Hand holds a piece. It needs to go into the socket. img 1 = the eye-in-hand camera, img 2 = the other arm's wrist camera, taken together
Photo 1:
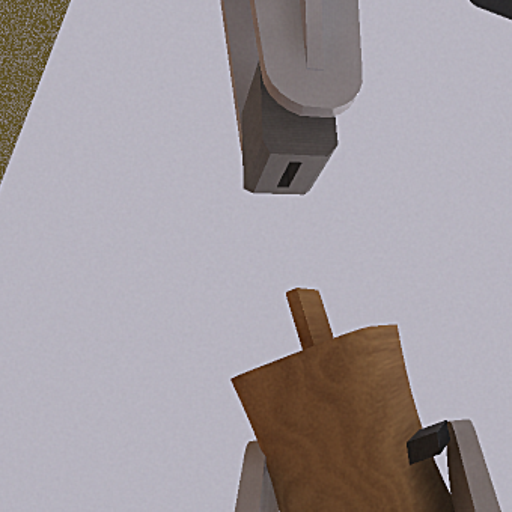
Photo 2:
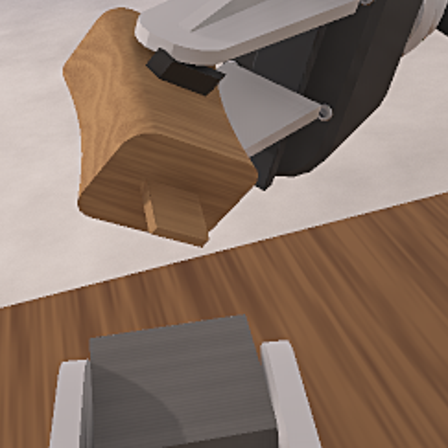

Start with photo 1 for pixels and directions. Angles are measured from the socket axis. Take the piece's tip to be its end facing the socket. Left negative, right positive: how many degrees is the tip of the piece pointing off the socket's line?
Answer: -13.5°
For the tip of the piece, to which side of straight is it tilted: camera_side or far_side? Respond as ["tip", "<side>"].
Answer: ["tip", "camera_side"]
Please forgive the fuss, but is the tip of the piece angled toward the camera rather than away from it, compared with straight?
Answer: Yes
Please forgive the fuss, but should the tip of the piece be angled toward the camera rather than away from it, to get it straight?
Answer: No
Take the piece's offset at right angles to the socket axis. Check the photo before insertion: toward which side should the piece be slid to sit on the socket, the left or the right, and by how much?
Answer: The left, 1 mm
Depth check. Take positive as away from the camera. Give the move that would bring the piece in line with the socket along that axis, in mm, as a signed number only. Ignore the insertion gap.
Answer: +4
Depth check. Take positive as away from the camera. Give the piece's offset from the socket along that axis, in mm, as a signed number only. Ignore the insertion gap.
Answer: -4
